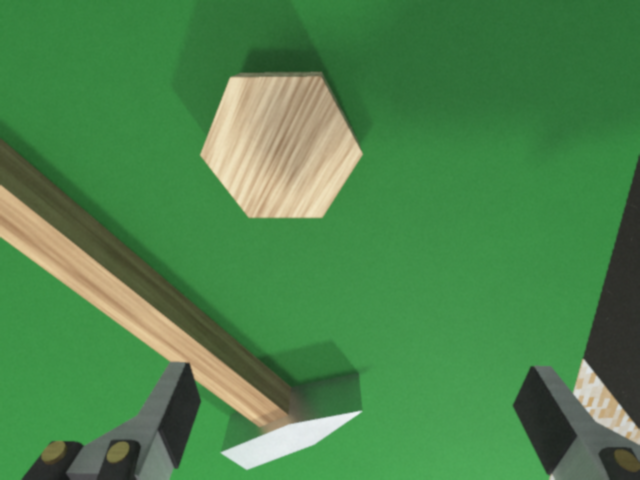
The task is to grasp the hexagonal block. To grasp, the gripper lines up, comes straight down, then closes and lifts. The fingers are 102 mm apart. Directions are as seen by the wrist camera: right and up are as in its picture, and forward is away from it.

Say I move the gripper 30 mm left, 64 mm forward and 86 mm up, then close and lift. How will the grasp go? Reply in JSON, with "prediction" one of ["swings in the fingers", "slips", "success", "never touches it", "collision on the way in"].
{"prediction": "success"}

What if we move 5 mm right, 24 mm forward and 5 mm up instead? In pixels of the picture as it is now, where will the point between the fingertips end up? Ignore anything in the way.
(363, 345)

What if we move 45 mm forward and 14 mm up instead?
(346, 311)

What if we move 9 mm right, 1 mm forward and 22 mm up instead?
(385, 314)

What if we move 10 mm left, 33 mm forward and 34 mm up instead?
(323, 268)
